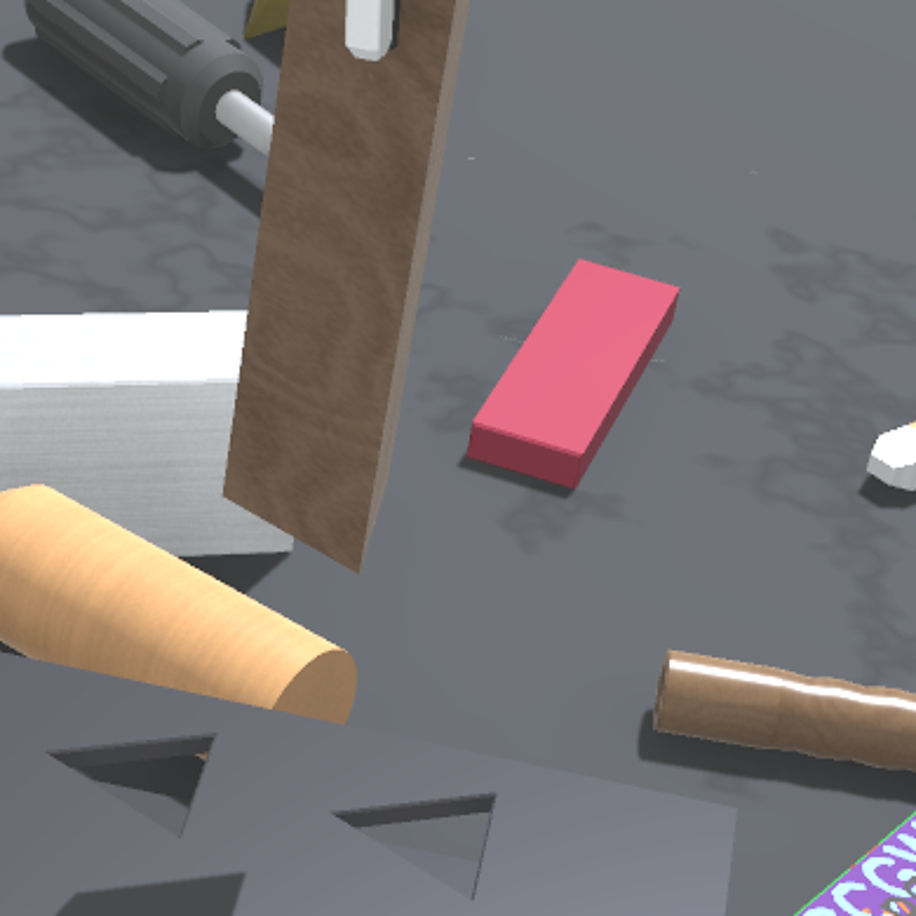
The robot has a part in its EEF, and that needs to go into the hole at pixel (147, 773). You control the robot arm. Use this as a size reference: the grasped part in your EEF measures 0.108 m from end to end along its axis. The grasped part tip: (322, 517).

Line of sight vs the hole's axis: 53°
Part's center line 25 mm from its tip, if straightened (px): (346, 368)
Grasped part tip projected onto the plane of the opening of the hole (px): (276, 806)
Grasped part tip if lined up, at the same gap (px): (184, 483)
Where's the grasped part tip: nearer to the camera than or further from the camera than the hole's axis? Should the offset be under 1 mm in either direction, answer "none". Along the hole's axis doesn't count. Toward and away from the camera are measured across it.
Nearer
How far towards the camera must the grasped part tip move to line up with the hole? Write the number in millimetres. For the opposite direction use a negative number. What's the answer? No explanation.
-3.7
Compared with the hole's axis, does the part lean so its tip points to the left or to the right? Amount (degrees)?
0°
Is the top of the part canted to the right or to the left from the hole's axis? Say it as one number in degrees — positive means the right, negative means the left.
0
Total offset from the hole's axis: 21.0 mm
